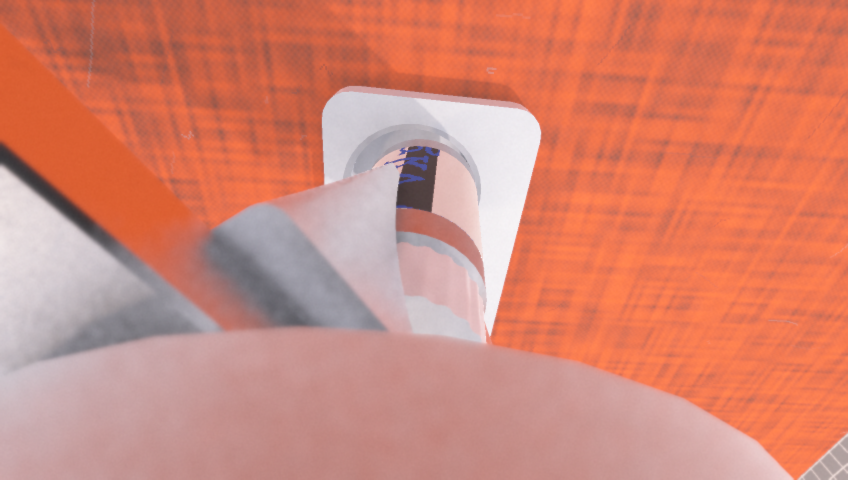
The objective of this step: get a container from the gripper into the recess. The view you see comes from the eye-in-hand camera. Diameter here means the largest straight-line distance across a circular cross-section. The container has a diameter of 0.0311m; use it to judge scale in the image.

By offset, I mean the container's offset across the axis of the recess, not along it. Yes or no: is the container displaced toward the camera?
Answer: Yes
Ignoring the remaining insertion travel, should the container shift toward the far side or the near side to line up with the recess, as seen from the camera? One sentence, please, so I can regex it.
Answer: It should shift toward the far side.
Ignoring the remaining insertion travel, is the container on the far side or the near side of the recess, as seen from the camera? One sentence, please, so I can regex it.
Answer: It is on the near side.
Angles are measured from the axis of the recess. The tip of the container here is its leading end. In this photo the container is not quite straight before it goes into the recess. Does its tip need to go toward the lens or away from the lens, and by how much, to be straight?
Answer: Away from the lens, 2°
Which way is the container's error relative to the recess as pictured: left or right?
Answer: Right
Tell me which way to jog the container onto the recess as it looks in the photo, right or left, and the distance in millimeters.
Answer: Left, 3.0 millimeters
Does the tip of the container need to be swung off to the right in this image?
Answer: No.
